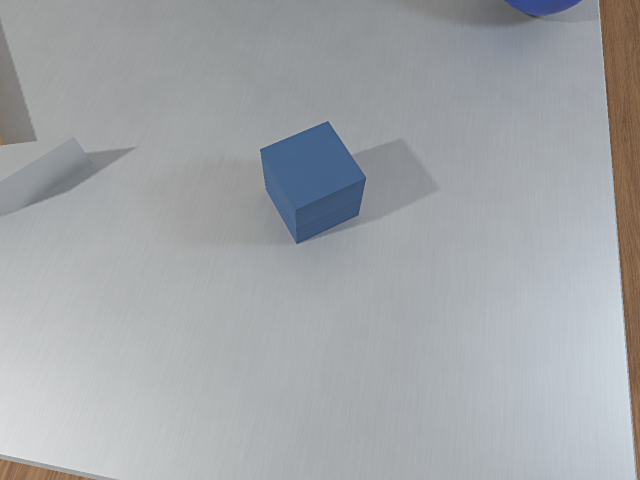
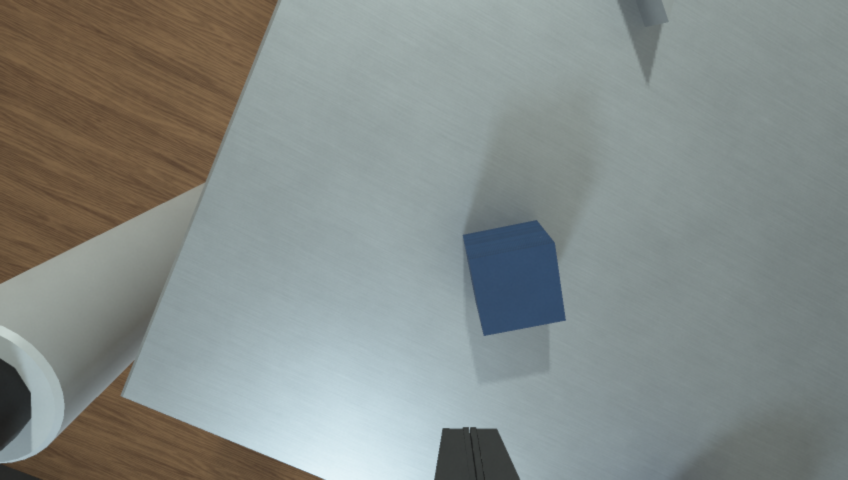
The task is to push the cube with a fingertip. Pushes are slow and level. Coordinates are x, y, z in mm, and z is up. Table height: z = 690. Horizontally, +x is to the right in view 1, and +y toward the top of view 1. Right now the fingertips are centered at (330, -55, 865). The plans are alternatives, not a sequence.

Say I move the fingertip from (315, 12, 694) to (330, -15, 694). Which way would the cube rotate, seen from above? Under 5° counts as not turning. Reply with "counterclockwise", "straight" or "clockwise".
counterclockwise

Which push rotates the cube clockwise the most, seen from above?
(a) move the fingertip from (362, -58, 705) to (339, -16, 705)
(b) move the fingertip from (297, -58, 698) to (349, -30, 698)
(a)

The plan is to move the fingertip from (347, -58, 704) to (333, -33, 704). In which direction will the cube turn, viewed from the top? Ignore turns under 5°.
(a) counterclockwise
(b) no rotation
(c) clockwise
c

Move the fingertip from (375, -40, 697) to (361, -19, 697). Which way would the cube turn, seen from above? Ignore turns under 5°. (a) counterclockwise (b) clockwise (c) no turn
a

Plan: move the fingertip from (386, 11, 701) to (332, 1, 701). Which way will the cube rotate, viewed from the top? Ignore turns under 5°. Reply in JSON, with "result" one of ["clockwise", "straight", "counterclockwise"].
{"result": "counterclockwise"}

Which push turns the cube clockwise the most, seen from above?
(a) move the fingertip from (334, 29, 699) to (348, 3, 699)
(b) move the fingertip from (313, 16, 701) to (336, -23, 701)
(a)
